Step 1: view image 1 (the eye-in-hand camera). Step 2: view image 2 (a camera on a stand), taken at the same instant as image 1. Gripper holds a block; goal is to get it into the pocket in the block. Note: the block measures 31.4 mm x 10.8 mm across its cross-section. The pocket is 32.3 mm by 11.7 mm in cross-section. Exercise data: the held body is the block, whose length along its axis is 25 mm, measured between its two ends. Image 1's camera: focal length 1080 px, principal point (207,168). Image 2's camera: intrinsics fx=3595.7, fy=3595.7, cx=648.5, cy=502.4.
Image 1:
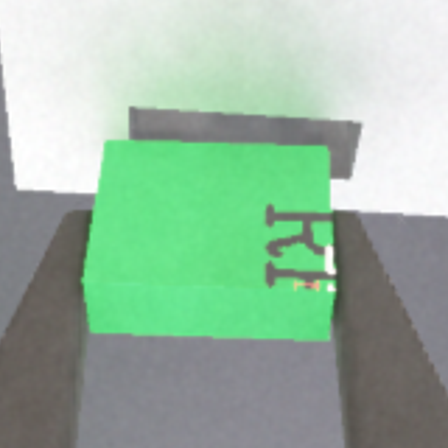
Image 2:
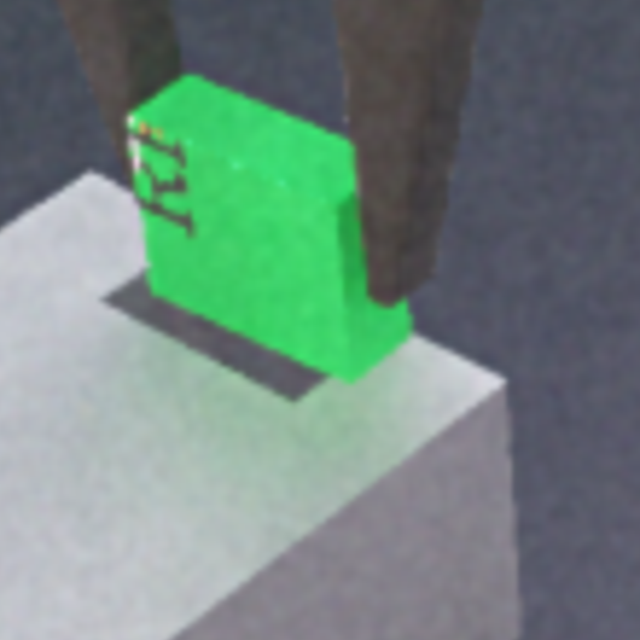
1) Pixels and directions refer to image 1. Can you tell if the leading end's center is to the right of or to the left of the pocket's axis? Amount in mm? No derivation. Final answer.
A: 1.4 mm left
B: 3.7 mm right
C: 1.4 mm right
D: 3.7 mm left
D
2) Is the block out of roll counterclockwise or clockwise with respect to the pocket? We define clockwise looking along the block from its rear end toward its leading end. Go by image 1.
counterclockwise
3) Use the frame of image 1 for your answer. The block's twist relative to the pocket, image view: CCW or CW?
CCW
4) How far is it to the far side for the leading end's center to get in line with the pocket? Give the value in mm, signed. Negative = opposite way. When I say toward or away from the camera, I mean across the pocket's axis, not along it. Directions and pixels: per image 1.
-5.0
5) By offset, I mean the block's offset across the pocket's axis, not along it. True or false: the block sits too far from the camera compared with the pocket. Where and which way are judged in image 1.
True
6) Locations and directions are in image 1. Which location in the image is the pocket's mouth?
(242,144)
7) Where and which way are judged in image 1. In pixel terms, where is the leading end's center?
(215,169)
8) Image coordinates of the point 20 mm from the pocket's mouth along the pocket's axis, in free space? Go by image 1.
(239,253)
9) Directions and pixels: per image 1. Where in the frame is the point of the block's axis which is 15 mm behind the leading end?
(211,249)
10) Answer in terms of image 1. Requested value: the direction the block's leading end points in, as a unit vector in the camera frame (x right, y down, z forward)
[0.04, -0.72, 0.69]
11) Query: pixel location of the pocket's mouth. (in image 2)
(228,326)
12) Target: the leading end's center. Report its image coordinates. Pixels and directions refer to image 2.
(279,315)
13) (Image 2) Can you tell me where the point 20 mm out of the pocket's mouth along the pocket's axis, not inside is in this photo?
(211,189)
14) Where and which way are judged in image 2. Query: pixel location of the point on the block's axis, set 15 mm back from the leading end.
(268,212)
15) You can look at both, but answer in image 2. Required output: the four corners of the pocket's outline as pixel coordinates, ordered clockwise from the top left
(97,300), (166,253), (362,353), (294,403)
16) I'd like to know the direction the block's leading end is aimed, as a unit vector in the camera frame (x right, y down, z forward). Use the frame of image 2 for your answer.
[0.02, 0.76, 0.65]
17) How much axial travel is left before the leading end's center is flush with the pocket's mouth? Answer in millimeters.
0.2 mm
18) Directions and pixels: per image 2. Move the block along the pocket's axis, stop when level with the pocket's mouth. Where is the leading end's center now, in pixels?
(279,316)
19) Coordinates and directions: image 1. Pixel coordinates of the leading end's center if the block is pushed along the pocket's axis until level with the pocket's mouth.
(215,168)
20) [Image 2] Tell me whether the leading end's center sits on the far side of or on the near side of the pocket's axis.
far side
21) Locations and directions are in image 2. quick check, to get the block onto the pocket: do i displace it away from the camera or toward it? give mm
toward the camera, 0.8 mm
